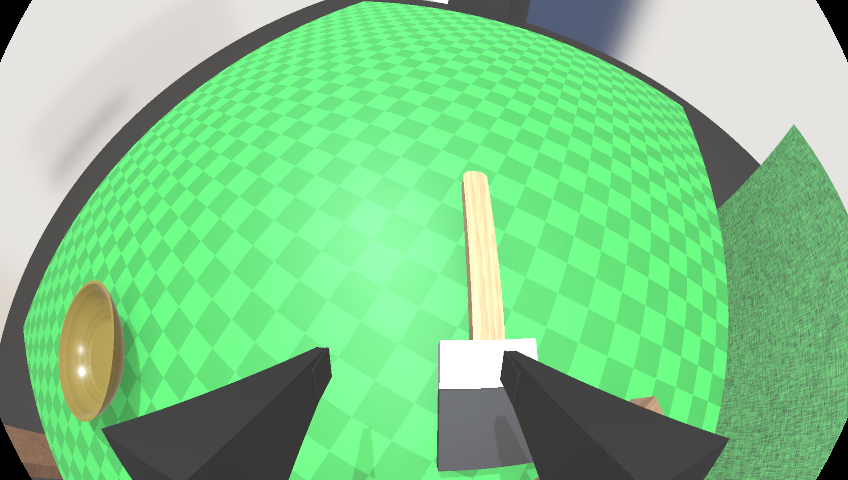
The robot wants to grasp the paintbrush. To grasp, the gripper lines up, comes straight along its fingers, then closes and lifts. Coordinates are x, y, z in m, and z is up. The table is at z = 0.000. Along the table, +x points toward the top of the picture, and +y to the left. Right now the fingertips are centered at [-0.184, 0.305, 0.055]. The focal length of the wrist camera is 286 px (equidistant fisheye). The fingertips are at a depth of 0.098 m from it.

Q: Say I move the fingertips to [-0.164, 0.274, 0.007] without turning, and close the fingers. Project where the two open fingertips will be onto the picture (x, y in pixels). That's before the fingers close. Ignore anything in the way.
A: [412, 338] and [526, 335]

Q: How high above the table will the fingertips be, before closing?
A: 0.007 m

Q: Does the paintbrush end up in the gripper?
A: No.
